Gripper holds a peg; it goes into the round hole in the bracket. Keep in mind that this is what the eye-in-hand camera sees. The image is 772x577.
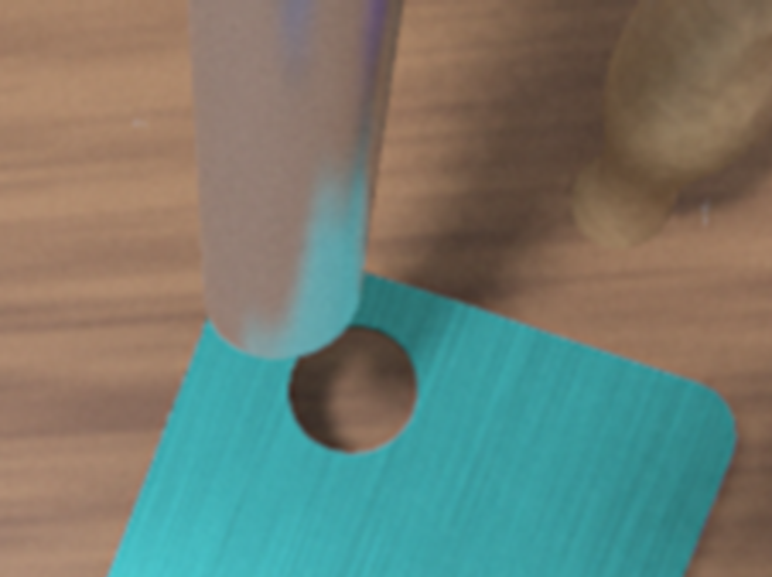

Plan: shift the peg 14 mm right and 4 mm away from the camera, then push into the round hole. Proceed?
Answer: No. Tilt the peg's back end 2.8° right and 10.6° towards the camera, pivoting on its tip. Then make that move, and guide it straight in.

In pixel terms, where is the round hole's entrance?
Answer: (352, 389)

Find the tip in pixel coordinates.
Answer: (281, 287)

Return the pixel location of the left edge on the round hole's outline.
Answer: (288, 379)

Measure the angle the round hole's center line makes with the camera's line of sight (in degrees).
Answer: 20.5

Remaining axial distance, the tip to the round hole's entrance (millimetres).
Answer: 43 mm

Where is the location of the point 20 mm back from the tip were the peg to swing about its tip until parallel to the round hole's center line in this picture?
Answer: (288, 214)

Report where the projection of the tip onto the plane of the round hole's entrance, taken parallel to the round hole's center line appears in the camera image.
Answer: (270, 397)
